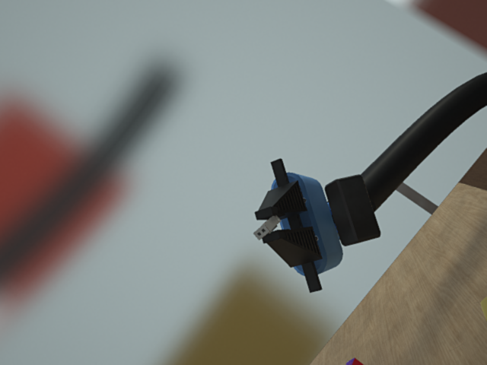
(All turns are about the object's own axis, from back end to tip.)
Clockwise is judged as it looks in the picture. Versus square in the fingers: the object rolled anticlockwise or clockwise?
Anticlockwise
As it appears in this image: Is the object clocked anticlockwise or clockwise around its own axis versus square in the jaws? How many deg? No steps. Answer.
Anticlockwise, 19.9 deg
